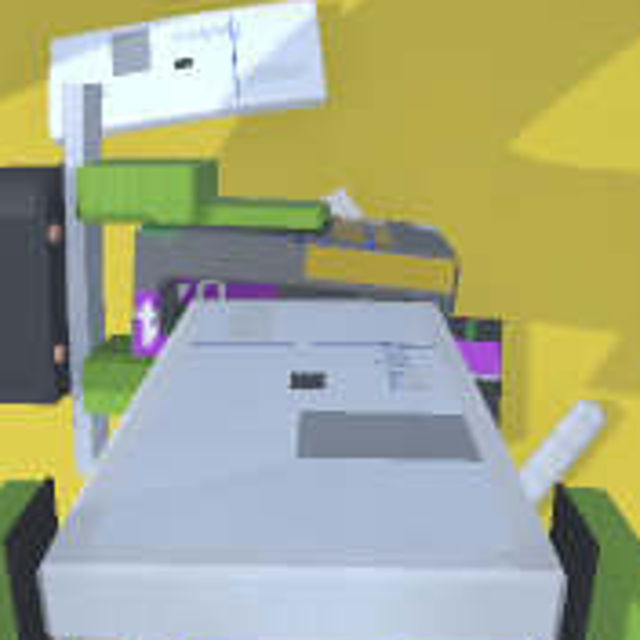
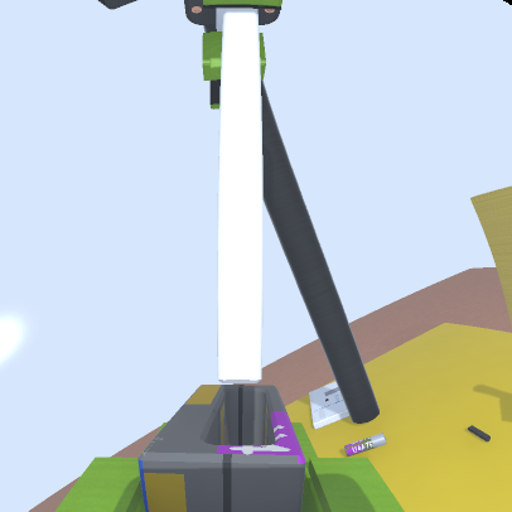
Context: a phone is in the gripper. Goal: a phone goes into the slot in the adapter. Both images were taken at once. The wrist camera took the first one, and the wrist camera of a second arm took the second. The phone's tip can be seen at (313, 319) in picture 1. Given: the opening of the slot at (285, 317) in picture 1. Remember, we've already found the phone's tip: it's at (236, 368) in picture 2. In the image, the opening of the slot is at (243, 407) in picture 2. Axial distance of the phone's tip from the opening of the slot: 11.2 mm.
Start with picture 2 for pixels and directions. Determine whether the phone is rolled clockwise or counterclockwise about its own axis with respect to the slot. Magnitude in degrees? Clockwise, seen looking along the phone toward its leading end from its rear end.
Counterclockwise, 4°
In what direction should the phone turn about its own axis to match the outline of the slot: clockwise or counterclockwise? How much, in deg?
Clockwise, 4°
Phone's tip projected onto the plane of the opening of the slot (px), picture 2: (236, 402)
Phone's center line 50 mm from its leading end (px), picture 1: (311, 378)
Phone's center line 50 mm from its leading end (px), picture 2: (236, 220)
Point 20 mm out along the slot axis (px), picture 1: (282, 336)
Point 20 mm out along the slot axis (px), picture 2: (244, 343)
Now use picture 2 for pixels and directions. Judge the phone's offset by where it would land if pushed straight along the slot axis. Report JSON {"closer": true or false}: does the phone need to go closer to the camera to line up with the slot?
{"closer": true}
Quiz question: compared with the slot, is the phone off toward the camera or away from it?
Away from it
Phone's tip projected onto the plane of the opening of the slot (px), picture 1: (314, 309)
